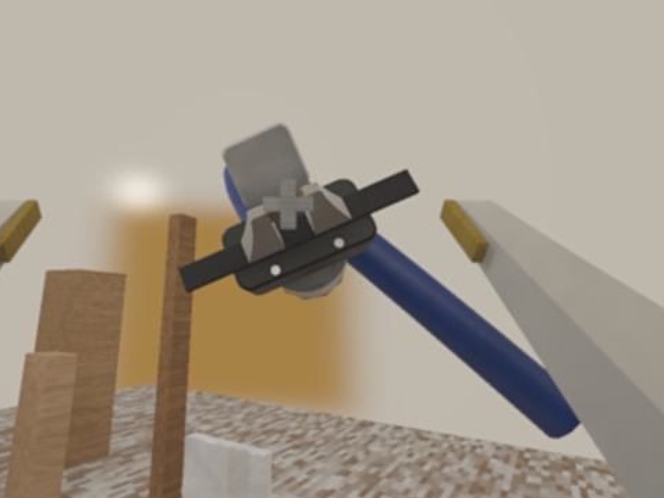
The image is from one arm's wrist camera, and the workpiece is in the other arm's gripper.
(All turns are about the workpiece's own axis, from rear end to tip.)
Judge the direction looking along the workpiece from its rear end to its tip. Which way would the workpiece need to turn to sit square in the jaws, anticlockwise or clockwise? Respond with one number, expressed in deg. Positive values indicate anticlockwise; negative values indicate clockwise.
-24
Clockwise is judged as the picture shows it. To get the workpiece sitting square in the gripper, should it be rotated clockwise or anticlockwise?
Anticlockwise
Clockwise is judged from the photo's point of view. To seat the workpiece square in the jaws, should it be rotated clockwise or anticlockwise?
Anticlockwise
